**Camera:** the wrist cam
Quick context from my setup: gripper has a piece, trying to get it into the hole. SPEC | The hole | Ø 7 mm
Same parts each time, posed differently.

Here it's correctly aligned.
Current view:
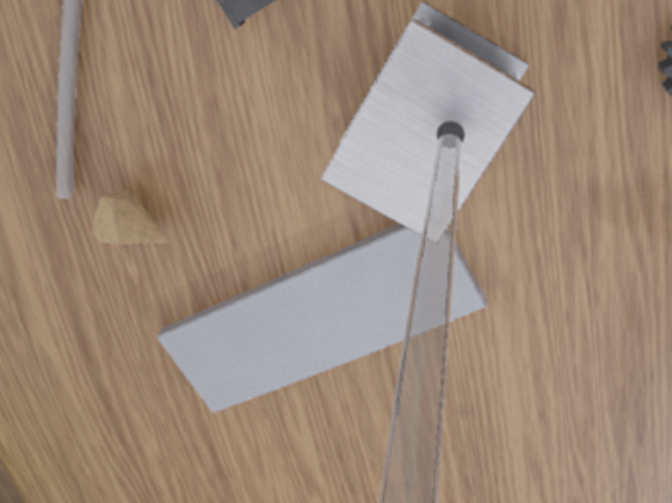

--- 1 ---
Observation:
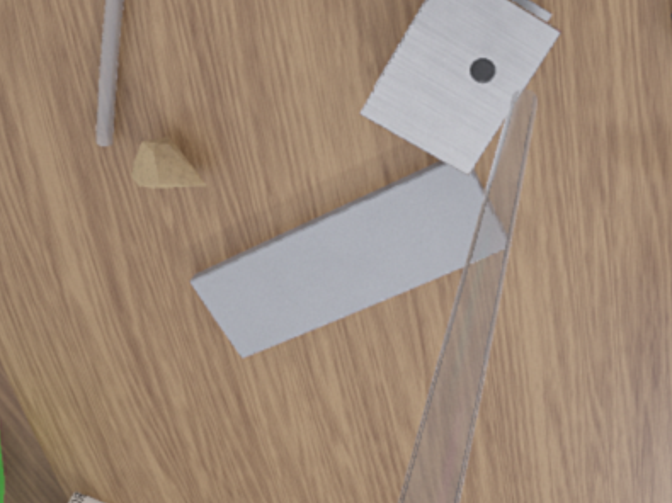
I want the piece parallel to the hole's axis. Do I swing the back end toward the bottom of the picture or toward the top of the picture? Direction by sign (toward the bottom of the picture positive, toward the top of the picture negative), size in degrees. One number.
-6
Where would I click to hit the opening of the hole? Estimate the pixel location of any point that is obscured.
(482, 70)

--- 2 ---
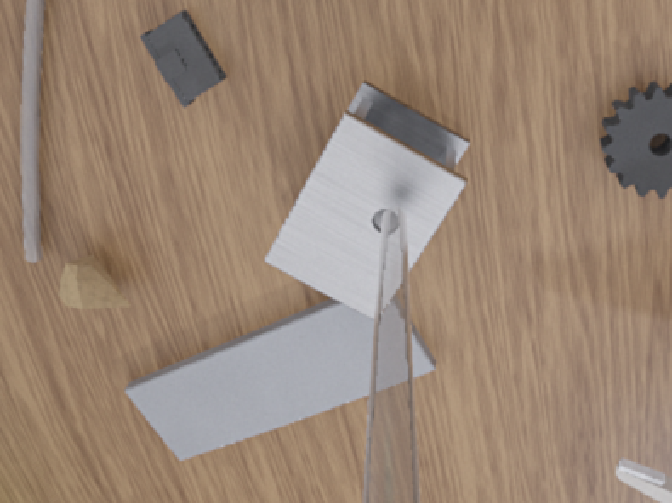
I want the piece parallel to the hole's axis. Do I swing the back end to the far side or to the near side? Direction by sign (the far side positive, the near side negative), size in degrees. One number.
+10
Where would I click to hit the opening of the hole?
(385, 221)
